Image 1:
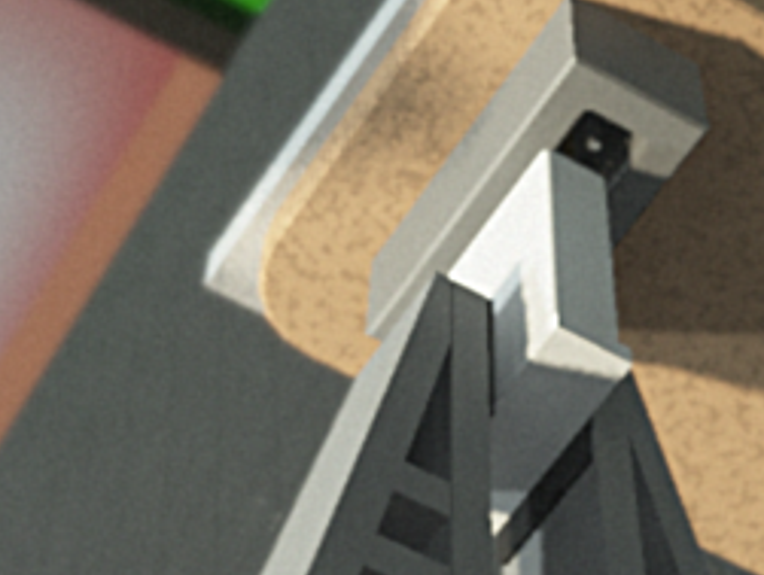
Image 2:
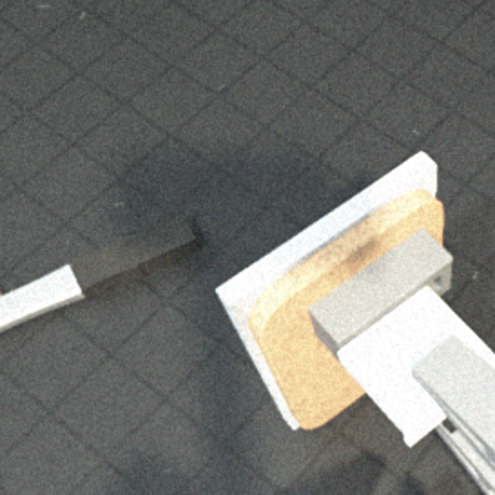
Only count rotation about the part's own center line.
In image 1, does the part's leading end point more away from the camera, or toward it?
away
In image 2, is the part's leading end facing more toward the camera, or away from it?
away
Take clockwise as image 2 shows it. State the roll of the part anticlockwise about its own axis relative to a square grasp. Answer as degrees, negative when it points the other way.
0
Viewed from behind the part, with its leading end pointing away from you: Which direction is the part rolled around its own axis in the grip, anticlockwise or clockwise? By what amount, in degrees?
0 degrees
